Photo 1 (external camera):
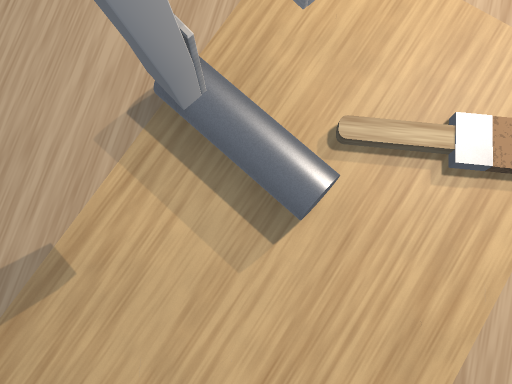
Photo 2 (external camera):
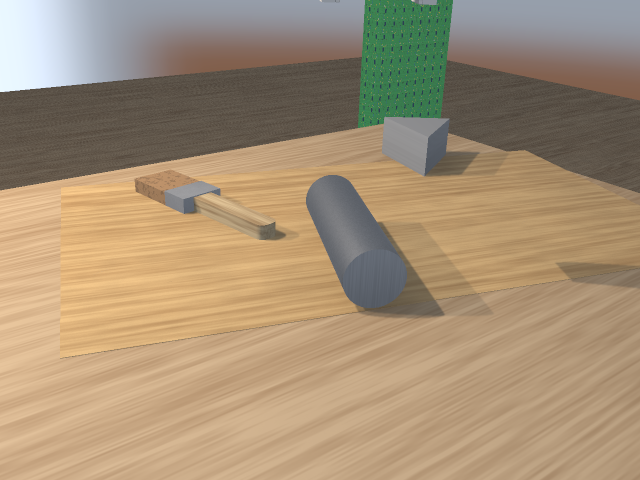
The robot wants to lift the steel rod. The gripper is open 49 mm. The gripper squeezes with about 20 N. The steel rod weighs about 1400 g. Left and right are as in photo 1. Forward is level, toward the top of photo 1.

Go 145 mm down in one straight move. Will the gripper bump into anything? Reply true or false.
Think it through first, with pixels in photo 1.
Path of the gripper's tip: [237, 31] to [245, 151]
Height above the table: 174 mm to 29 mm
After 139 mm, a finger hits the steel rod at [283, 134].
Answer: true
